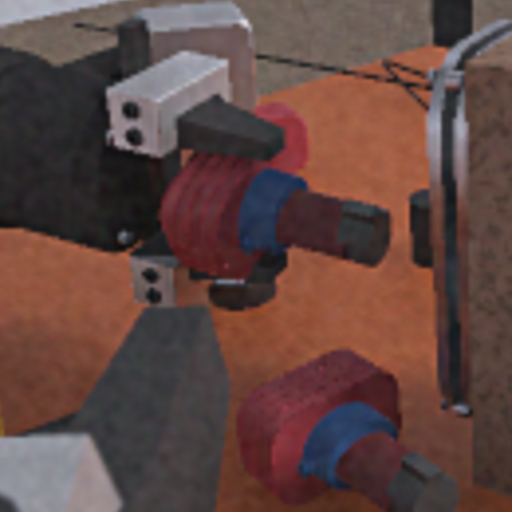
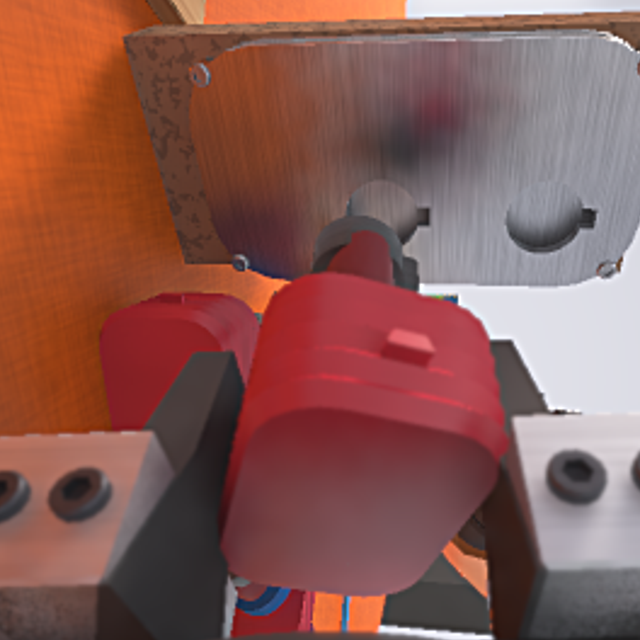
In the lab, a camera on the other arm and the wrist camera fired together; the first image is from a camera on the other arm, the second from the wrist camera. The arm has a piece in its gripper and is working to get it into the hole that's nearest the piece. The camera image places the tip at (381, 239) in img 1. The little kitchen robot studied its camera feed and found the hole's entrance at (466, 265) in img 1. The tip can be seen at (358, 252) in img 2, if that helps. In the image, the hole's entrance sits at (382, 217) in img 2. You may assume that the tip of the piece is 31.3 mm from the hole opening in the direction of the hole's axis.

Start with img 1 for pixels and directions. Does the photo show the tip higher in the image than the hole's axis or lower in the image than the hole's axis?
higher

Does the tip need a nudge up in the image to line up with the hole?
no

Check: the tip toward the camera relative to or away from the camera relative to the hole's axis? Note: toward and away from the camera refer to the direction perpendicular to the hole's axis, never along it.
away

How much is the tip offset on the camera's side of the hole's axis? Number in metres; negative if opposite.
-0.0049

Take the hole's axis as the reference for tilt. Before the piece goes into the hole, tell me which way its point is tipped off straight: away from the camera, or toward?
Away

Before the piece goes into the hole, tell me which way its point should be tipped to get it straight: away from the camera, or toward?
Toward

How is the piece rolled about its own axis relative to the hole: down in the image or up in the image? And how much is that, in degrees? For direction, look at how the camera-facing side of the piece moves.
down, 21 degrees

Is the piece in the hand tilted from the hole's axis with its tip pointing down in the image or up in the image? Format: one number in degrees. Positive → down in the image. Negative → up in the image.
2

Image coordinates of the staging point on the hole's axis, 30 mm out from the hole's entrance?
(375, 245)

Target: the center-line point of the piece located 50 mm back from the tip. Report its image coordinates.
(235, 201)

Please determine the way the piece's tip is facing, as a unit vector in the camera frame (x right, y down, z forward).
[0.93, 0.27, -0.25]

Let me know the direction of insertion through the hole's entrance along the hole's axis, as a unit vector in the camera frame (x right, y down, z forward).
[0.88, 0.23, -0.42]

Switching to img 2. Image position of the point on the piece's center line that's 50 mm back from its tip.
(349, 448)

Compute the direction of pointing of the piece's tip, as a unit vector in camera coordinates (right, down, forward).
[-0.01, -0.72, 0.70]

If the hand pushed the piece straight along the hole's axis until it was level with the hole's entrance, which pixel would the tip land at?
(378, 196)

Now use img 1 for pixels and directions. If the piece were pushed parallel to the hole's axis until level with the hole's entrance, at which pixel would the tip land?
(474, 259)
